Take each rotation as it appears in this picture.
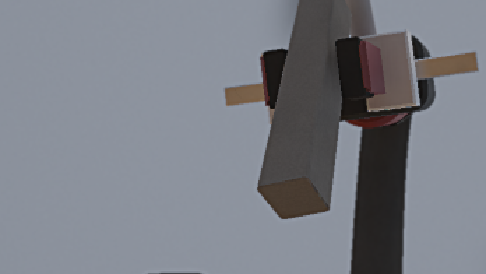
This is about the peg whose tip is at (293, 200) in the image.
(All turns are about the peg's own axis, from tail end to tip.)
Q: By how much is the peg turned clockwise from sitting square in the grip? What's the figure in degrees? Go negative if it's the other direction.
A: -9
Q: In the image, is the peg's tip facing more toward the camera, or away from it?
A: Toward
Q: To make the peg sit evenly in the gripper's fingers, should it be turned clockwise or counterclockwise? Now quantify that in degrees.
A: Clockwise, 9 degrees
